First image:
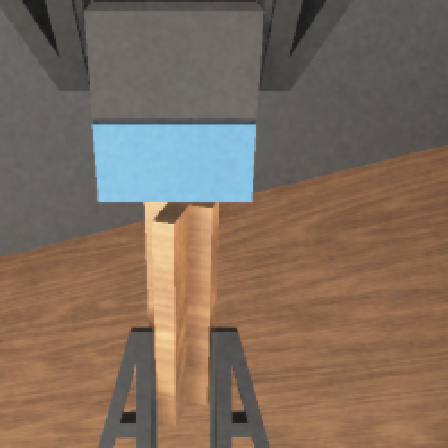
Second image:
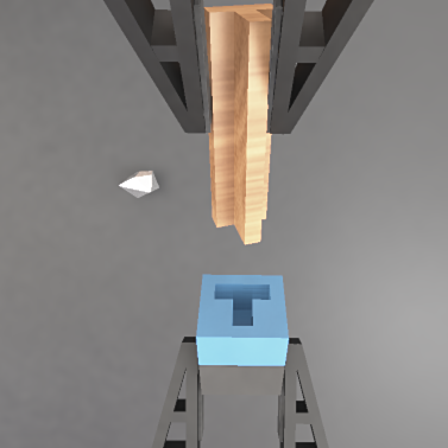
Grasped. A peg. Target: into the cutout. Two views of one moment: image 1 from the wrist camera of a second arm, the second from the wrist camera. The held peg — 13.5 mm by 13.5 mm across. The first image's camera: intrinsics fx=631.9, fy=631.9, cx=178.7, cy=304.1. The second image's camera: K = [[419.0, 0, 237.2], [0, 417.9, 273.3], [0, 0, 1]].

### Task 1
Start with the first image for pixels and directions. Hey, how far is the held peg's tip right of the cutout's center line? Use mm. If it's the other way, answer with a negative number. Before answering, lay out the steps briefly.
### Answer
Tip at (174, 208), cutout at (175, 175)
Gap along the axis ≈ 12.3 mm
Pushed straight in, it lands at (174, 143)
Its miss has a component of 0.7 px left
Scale that way ≈ 6.07 px/mm
Offset = 0.7 / 6.07 = 0.1 mm
Final answer: -0.1
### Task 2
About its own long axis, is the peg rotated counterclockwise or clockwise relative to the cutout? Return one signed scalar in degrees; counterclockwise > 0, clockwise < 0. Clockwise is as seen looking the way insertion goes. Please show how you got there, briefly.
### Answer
Across its tip, its midline runs from (140, 203) to (209, 212)
Matched to the cutout, that would run from (138, 208) to (210, 208)
So it's rolled about 18° counterclockwise
Final answer: +18
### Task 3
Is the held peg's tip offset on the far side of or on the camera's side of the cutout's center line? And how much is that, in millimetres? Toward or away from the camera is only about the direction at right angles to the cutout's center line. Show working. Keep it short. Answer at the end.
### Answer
The first image: tip at (174, 208), cutout at (175, 175)
The second image: tip at (244, 227), cutout at (242, 303)
Let g be the gap along the axis, d the offset away from the first image's camera, and s the offset to the right in the first image
s ≈ -0.1 mm
In the first image it looks 6.0 mm out along the axis: 0.94 g - 0.35 d = 6.0
In the second image it looks 19.8 mm out along the axis: 0.69 g + 0.73 d - 0.01 s = 19.8
Solving: g = 12.2 mm, d = 15.6 mm
Final answer: 15.6 mm to the far side
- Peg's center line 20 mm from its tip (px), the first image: (175, 299)
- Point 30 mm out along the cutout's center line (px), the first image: (175, 334)
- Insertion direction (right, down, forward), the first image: [0.00, -0.85, -0.53]
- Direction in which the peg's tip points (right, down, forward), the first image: [0.00, -0.85, -0.53]
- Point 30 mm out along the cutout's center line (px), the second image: (244, 202)
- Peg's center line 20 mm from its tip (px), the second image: (245, 156)
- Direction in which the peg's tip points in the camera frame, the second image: [-0.01, 0.73, 0.68]
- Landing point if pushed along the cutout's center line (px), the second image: (243, 263)
